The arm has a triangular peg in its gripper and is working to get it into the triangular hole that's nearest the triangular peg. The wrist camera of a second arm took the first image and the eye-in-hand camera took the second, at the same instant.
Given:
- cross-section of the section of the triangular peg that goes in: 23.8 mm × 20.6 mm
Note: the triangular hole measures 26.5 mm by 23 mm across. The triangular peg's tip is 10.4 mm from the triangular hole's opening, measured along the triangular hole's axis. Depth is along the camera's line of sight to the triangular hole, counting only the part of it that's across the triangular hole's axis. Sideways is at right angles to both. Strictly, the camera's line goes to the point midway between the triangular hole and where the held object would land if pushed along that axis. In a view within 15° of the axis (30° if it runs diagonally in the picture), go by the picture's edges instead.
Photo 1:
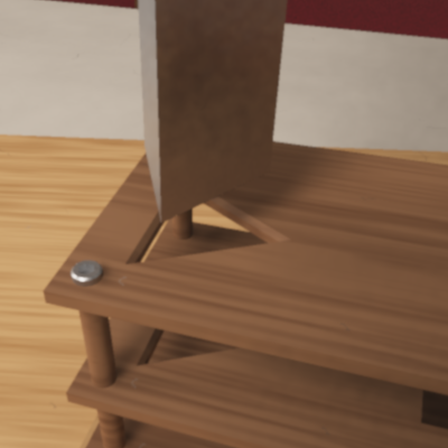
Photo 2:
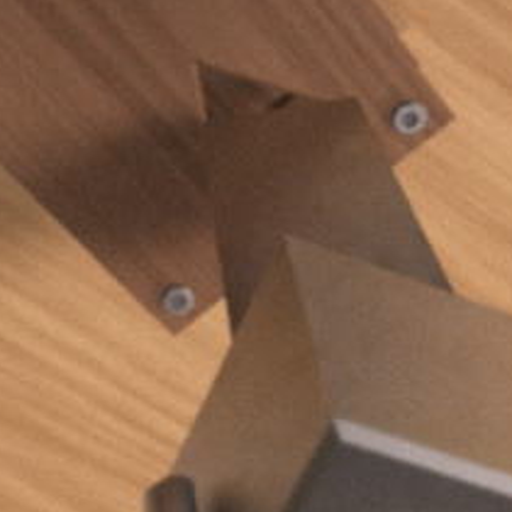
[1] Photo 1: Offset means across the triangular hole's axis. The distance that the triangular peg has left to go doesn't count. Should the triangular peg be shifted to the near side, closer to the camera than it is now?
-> No
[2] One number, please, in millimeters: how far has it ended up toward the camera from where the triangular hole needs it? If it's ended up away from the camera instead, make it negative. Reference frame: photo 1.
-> +2 mm
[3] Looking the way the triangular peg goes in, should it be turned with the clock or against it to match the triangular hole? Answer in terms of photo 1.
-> With it
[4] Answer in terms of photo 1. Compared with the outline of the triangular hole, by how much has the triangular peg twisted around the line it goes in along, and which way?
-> Anticlockwise, 28°.
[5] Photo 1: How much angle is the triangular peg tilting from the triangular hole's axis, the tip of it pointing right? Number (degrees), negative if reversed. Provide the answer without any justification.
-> -2
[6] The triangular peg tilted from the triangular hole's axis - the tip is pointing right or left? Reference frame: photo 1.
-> Left
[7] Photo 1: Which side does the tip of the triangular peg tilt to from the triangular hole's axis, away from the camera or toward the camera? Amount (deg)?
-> Away, 1°
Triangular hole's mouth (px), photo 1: (199, 223)
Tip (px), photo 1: (192, 183)
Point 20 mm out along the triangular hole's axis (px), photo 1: (197, 126)
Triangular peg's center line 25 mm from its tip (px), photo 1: (193, 41)
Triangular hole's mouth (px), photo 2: (258, 135)
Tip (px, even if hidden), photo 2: (280, 150)
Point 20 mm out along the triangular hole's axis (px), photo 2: (272, 184)
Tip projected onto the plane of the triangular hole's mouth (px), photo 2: (272, 126)
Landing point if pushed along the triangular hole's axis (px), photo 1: (193, 231)
